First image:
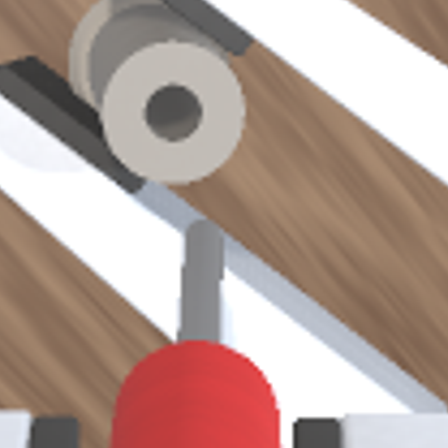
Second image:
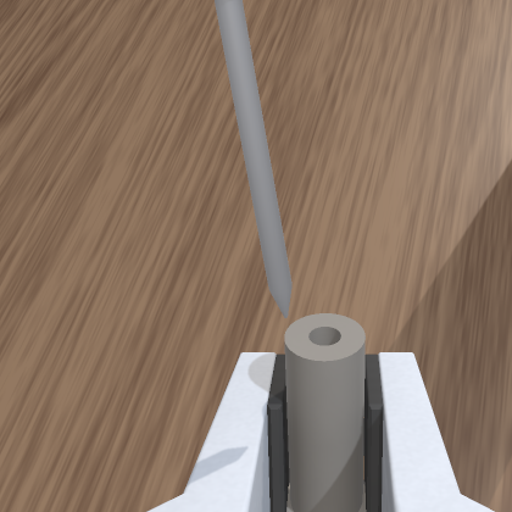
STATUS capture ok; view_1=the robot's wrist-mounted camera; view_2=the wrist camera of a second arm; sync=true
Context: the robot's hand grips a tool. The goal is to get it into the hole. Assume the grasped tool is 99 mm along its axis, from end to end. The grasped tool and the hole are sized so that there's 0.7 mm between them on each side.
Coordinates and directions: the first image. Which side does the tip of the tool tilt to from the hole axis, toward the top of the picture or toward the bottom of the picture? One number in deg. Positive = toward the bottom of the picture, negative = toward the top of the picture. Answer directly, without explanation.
-5

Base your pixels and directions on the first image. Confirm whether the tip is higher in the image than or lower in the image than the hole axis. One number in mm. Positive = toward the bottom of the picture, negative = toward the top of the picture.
6.6

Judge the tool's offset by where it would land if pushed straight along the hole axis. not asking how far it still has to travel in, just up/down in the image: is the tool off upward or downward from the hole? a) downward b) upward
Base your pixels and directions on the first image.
a

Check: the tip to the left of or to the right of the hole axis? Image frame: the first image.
Right

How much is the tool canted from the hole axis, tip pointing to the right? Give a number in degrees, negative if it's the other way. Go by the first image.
5

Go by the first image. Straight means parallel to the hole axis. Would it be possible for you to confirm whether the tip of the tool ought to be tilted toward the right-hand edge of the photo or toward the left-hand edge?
It ought to be tilted toward the left-hand edge.

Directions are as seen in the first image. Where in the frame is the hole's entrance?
[173, 113]

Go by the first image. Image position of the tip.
[204, 222]

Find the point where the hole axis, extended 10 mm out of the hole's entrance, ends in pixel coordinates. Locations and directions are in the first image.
[184, 134]

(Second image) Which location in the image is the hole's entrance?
[324, 336]

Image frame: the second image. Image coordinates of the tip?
[286, 317]

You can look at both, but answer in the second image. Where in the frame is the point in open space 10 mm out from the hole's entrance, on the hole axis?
[324, 265]

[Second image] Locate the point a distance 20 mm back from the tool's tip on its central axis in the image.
[256, 153]

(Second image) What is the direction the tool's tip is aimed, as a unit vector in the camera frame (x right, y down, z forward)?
[0.13, 0.92, 0.37]

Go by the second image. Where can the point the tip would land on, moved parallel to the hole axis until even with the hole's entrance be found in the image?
[287, 362]

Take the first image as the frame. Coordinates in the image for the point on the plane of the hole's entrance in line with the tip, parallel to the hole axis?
[196, 206]

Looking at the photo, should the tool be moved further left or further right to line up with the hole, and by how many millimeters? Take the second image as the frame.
Further right, 4.6 mm
